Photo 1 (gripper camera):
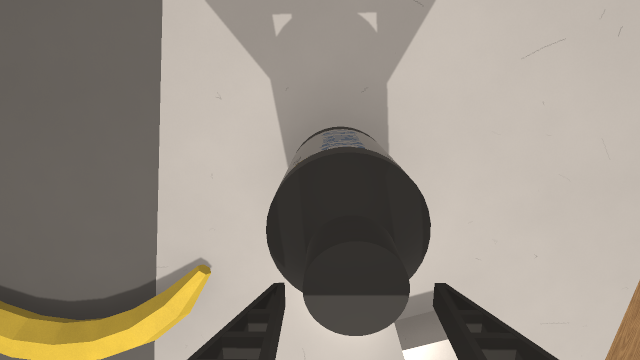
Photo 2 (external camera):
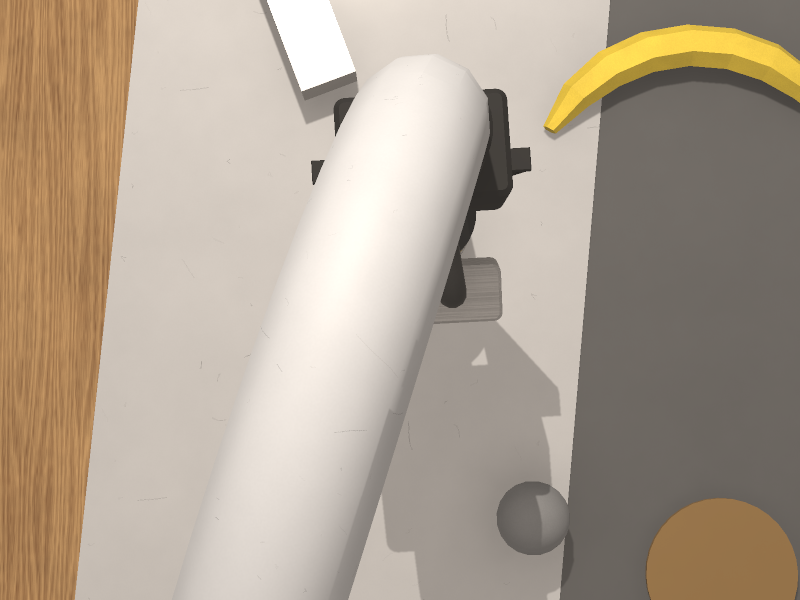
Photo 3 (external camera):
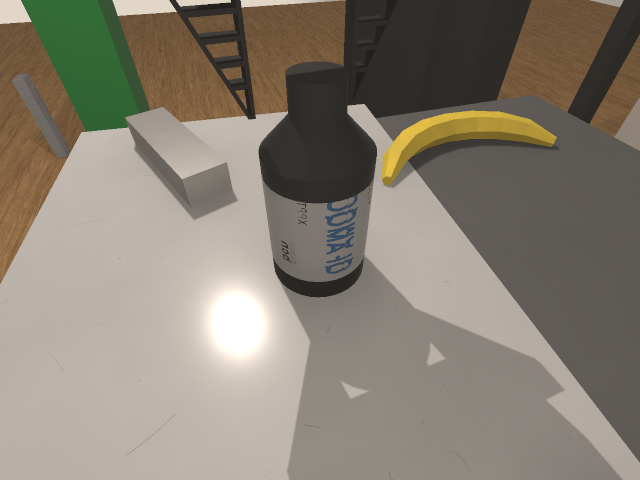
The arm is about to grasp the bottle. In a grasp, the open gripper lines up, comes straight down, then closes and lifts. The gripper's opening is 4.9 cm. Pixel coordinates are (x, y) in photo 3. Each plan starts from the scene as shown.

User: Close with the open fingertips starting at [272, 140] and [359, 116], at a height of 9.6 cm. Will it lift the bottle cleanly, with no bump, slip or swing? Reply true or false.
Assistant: true

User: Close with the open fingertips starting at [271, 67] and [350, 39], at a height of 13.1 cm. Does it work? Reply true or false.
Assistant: false

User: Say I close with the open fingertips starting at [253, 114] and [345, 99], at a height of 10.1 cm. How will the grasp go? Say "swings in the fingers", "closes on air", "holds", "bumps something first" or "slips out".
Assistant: slips out

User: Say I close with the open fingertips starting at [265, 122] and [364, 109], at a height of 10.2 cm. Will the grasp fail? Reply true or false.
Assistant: false

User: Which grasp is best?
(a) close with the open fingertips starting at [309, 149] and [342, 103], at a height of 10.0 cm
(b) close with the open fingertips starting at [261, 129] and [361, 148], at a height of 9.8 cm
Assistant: (a)

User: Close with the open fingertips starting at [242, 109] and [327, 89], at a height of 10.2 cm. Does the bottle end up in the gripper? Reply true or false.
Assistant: false

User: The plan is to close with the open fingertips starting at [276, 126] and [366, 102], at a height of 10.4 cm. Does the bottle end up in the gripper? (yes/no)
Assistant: yes

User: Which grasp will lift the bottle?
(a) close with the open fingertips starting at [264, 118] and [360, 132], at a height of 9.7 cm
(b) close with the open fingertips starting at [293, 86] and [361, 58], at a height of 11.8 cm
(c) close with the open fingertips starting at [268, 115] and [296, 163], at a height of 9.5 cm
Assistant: (a)
